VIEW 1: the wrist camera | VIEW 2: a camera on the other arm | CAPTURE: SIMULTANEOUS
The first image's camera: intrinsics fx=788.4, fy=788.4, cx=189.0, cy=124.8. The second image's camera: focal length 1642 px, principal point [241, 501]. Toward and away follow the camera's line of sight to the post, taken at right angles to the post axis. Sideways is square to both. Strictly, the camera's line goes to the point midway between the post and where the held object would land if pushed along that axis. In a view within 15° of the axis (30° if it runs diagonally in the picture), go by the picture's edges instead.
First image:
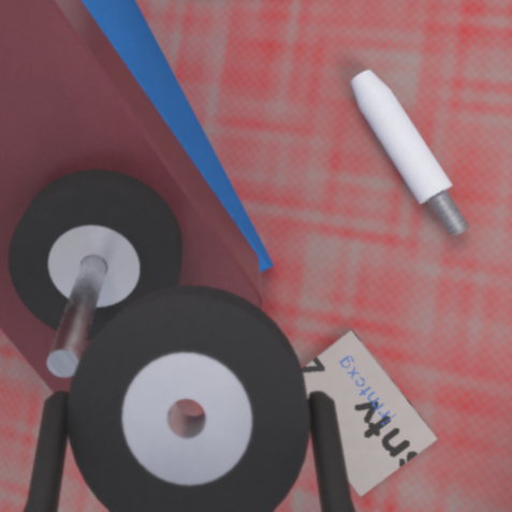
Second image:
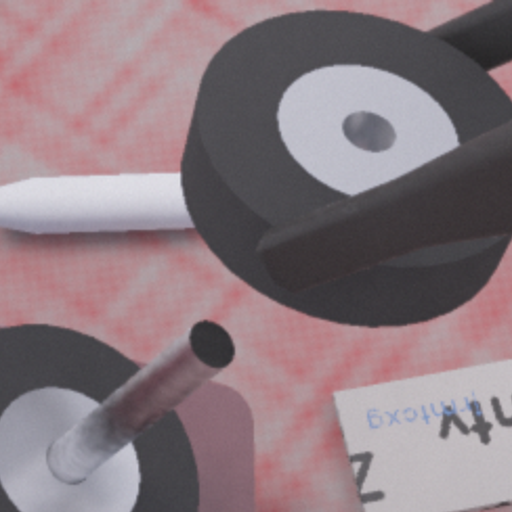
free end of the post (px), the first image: [62, 363]
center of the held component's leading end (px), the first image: [193, 397]
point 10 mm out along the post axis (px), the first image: [51, 401]
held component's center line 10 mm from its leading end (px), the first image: [187, 417]
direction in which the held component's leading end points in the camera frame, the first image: [0.10, 0.05, 0.99]
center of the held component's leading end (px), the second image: [343, 199]
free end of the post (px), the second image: [212, 344]
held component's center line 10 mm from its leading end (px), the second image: [367, 136]
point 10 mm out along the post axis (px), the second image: [262, 302]
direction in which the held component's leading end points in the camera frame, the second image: [-0.20, 0.53, 0.82]
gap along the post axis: 0.0069 m
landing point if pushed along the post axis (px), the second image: [309, 229]
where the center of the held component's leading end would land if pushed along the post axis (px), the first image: [194, 372]
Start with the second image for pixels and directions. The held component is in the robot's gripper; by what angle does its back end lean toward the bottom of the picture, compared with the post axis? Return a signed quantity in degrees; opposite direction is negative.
-21
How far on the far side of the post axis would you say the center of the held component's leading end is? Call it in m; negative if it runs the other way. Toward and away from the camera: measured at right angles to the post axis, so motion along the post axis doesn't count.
0.0231
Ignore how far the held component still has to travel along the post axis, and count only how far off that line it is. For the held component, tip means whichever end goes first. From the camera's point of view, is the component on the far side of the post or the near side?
The far side
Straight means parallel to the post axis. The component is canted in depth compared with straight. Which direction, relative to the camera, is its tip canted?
Away from the camera
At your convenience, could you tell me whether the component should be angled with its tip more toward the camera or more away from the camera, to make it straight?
Toward
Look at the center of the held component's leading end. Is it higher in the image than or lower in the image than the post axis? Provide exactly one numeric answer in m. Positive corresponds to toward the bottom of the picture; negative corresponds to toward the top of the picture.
-0.0029
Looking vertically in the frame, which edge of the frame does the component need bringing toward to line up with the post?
The bottom edge
